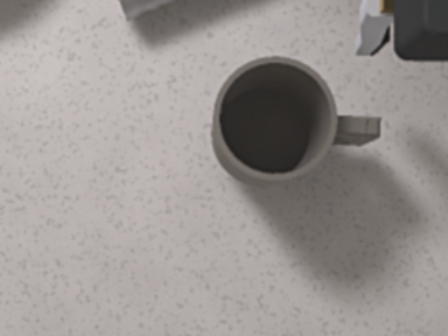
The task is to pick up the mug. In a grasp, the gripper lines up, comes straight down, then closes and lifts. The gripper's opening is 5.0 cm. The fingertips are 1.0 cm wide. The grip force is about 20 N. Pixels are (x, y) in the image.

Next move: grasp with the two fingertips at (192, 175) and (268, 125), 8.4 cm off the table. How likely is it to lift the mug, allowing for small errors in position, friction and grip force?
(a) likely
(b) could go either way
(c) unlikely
c
